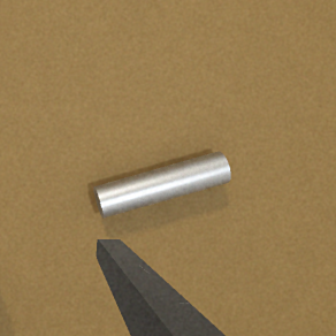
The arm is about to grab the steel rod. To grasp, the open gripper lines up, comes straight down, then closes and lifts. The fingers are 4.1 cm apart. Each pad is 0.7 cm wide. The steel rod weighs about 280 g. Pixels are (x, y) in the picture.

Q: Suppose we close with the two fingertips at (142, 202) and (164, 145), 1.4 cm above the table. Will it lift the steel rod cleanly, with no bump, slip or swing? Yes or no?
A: No
